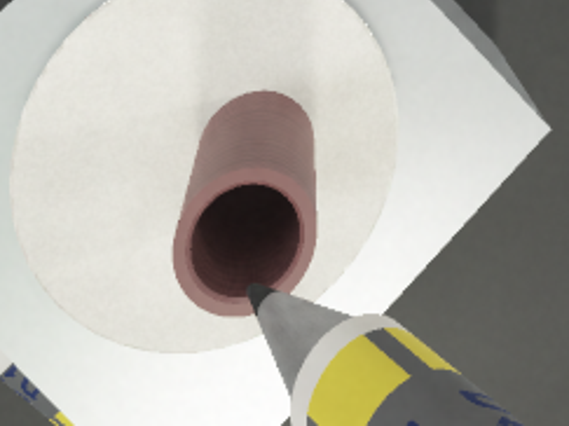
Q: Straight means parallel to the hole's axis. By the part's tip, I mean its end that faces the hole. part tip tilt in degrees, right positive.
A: -21
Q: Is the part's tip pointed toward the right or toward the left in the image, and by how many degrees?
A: Toward the left, 21°
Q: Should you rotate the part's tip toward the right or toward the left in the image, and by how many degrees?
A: Toward the right, 21°
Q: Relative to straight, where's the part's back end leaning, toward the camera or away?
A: It's leaning toward the camera.
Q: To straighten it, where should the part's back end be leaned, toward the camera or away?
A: It should be leaned away from the camera.
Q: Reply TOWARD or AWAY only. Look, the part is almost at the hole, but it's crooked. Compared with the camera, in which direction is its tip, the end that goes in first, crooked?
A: AWAY
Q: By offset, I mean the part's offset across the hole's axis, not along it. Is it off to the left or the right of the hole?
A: right
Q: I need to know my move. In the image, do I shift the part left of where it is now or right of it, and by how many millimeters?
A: Left of it, 1.7 mm
